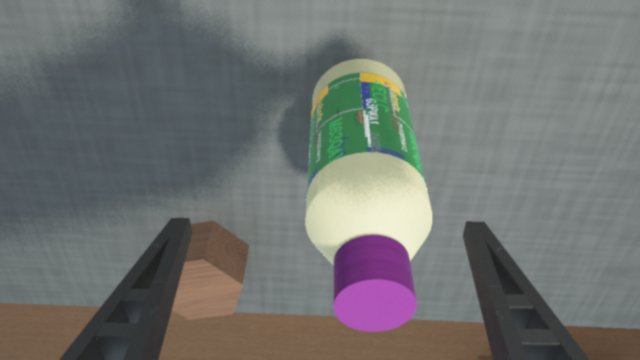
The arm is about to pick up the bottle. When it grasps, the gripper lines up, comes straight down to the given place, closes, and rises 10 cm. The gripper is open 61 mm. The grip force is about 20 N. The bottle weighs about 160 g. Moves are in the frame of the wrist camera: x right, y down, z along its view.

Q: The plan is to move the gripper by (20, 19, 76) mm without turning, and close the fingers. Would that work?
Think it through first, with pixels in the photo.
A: Open fingertips: (296, 258) and (461, 261)
Their height above the table: 114 mm
Way in: clear.
The fingers overlap it by 21 mm from their tips.
Width at the pads: 28 mm
Once gripped, the pads press on it head-on.
Weight: about 160 g
Center of mass: (364, 166), 1 mm horizontally from the middle of where it's gripped
The pads can hold that.
Answer: Yes

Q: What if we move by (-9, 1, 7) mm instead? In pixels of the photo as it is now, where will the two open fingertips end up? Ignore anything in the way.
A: (162, 224) and (419, 227)

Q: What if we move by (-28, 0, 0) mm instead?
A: (68, 225) and (340, 228)

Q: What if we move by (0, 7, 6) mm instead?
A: (197, 250) and (456, 253)

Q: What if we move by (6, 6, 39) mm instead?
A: (242, 234) and (447, 237)

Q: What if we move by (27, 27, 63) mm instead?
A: (313, 286) and (491, 289)

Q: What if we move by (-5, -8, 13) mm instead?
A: (184, 189) and (429, 192)

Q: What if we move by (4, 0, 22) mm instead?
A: (226, 218) and (457, 220)

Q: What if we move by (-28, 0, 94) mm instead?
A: (179, 205) and (330, 206)
